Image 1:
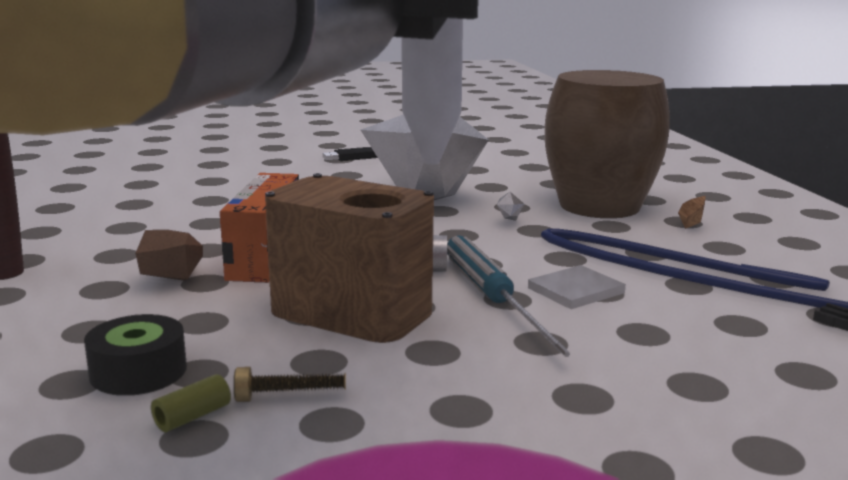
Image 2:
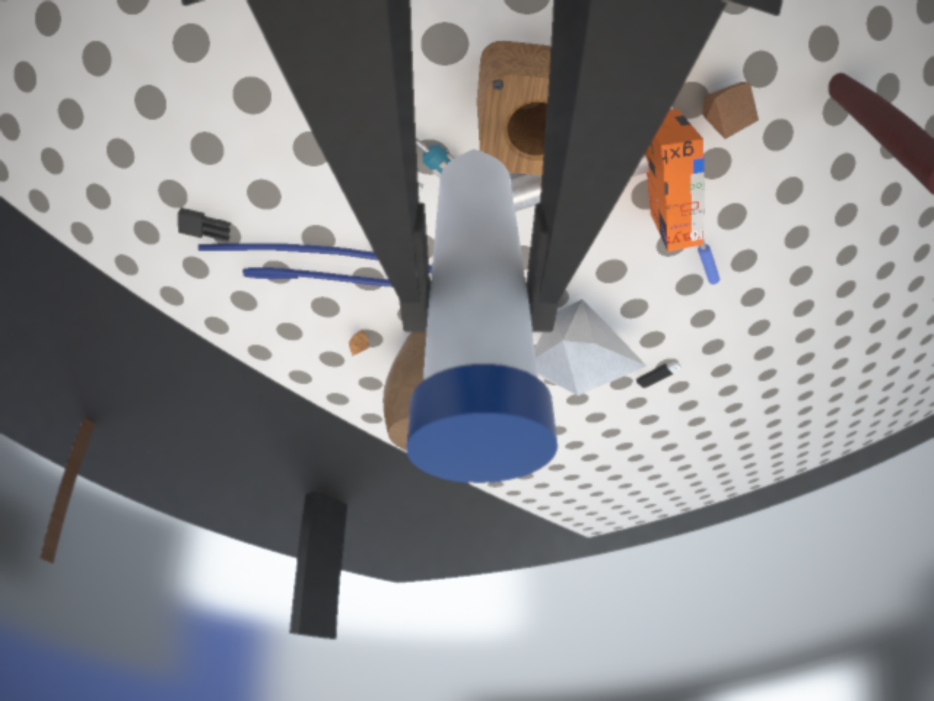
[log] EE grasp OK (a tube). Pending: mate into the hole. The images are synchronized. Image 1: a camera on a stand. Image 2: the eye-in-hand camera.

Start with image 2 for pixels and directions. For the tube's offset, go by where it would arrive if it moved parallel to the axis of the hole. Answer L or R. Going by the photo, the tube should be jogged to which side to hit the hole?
R

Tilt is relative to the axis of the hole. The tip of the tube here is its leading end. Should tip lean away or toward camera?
toward
